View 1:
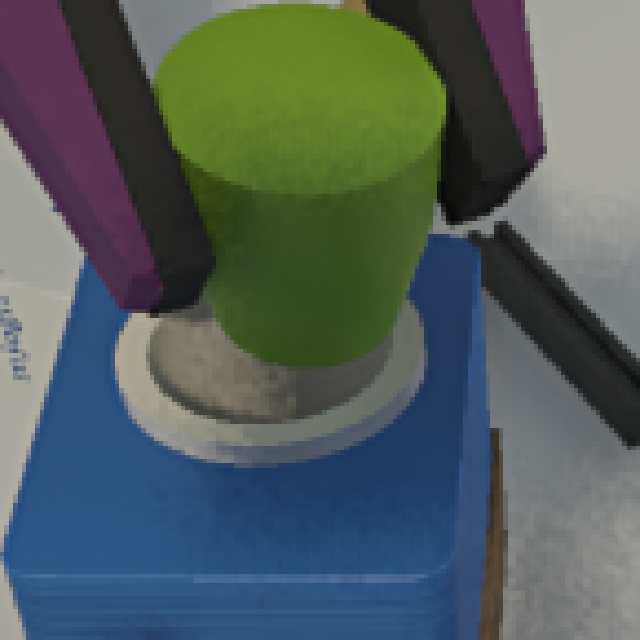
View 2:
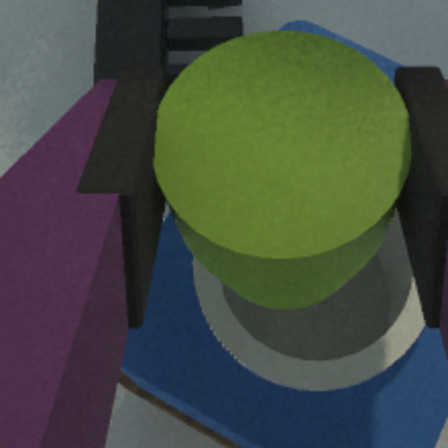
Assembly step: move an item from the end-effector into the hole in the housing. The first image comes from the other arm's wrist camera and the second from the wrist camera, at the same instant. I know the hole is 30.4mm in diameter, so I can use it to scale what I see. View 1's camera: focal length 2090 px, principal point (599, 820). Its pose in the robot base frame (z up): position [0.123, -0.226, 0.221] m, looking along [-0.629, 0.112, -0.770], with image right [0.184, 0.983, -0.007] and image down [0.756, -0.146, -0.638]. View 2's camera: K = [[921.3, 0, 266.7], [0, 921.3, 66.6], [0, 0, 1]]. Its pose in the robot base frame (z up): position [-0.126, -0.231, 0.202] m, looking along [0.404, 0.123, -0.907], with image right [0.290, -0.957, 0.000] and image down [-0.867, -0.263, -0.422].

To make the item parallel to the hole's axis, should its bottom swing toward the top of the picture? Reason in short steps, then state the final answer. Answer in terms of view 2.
Bottom at (285, 235)
30 mm back along its center line: (281, 136)
If it were straight, that would be at (289, 172)
The difference has a component of 36.2 px toward the top of the picture
At about 7.76 px/mm, that's 36.2 / 7.76 = 4.7 mm
Its back end leans asin(4.7 / 30) = 9° that way, so its bottom points toward the bottom of the picture
=> Yes
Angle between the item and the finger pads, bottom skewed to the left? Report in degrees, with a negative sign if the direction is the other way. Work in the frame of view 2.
-2
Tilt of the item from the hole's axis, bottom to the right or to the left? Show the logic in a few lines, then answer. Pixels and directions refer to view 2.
Bottom at (285, 235)
30 mm back along its center line: (281, 136)
If it were straight, that would be at (289, 172)
The difference has a component of 7.9 px to the left
At about 8.2 px/mm, that's 7.9 / 8.2 = 1.0 mm
Its back end leans asin(1.0 / 30) = 2° that way, so its bottom points to the right
=> Right
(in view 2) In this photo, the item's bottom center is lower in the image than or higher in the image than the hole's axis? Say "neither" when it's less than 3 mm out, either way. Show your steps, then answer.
Bottom at (285, 235), hole at (315, 259)
Gap along the axis ≈ 6.3 mm
Pushed straight in, it lands at (284, 246)
Its miss has a component of 13.2 px toward the top of the picture
Scale that way ≈ 6.36 px/mm
Offset = 13.2 / 6.36 = 2.1 mm
=> neither
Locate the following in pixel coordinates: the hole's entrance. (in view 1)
(270, 345)
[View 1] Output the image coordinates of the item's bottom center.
(306, 301)
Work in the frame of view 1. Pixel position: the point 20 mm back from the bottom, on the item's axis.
(302, 170)
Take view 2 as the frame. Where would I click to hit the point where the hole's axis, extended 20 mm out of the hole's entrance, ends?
(322, 224)
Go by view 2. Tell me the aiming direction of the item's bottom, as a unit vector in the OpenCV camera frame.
[0.03, 0.56, 0.83]
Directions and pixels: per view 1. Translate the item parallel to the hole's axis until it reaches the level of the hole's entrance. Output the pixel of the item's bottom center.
(312, 343)
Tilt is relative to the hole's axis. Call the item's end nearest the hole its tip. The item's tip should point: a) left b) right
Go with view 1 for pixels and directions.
b
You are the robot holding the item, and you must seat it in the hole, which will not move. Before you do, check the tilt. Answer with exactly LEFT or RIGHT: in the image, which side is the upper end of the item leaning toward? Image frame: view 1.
RIGHT
